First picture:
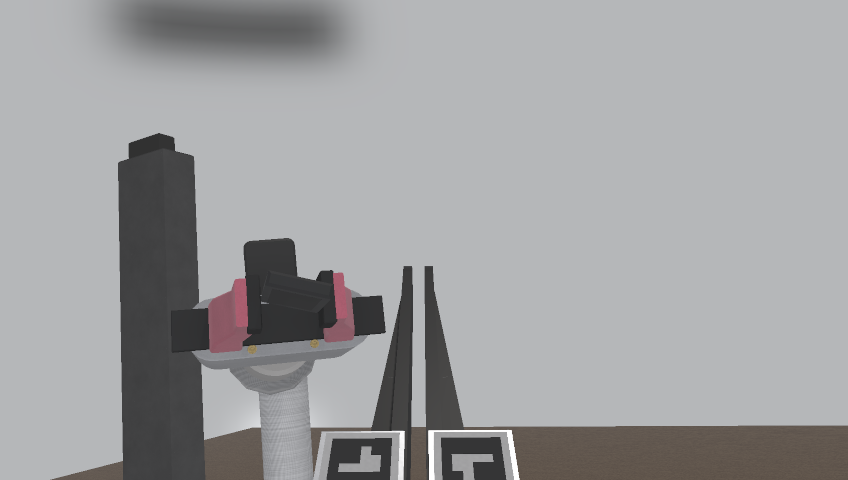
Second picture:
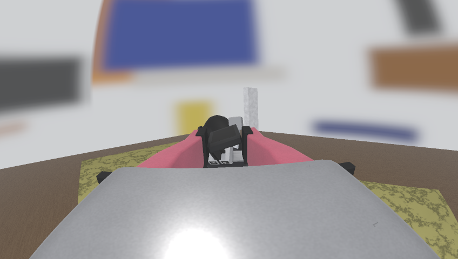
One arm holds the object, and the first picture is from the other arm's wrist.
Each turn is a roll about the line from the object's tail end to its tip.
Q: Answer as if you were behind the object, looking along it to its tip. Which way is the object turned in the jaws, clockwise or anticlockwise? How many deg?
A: 16° anticlockwise
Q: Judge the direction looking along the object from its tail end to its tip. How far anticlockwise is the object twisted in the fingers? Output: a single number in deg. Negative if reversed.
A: 16
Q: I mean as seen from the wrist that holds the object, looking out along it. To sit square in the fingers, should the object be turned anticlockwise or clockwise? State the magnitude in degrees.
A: 16° clockwise
